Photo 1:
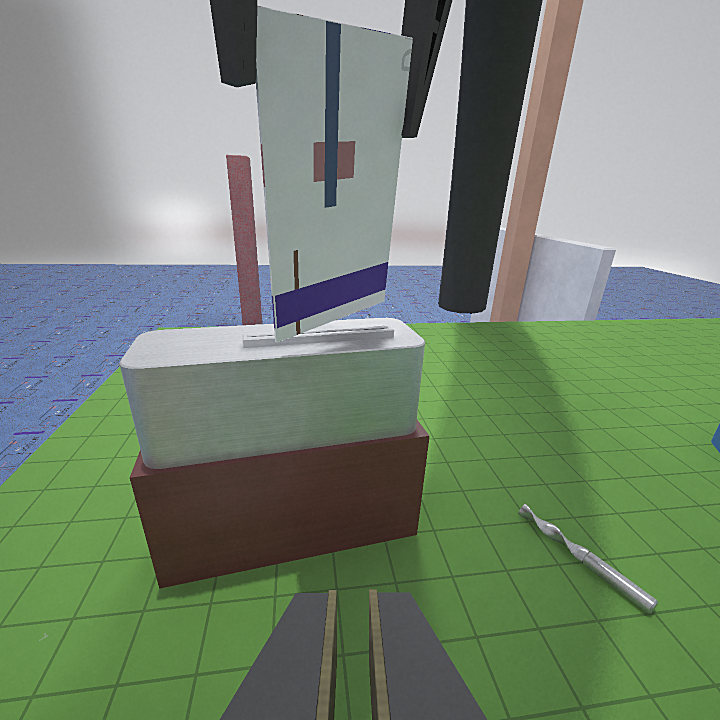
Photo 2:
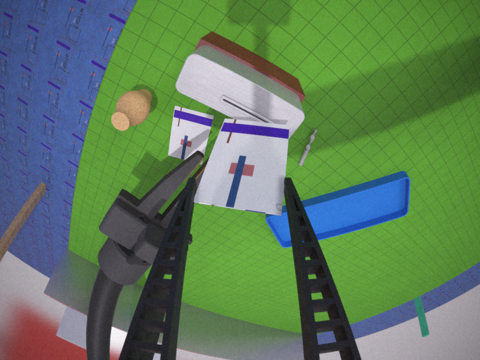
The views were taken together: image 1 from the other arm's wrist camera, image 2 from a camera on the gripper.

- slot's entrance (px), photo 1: [320, 331]
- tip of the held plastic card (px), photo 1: [335, 319]
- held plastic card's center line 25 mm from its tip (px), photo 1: [337, 256]
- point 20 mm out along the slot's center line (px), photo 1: [320, 280]
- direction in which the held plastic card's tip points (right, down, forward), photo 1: [-0.06, 0.82, 0.58]
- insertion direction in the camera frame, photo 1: [-0.03, 0.91, 0.41]
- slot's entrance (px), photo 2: [252, 114]
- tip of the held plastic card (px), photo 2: [256, 121]
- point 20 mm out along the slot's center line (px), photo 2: [251, 126]
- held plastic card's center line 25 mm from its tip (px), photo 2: [252, 141]
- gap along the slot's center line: 5 mm
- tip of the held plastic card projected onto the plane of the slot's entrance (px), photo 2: [256, 119]
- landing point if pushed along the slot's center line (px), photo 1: [335, 332]
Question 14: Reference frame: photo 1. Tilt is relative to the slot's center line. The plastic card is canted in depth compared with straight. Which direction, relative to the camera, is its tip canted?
Away from the camera
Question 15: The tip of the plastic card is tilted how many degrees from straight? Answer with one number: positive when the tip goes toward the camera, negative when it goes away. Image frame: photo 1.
-11.0°
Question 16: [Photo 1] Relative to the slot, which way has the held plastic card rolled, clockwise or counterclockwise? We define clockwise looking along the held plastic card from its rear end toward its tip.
counterclockwise
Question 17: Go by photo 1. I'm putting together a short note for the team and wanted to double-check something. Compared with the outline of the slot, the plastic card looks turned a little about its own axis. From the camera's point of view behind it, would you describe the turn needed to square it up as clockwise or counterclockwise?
Clockwise
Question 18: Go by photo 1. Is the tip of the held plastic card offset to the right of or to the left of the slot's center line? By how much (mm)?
6 mm right
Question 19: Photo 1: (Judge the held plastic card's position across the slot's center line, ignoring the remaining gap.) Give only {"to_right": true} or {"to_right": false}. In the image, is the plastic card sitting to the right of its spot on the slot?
{"to_right": true}
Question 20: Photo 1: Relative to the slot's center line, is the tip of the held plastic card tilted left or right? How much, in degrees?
1.0° left
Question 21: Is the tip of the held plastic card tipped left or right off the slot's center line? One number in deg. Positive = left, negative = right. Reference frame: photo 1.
1.0
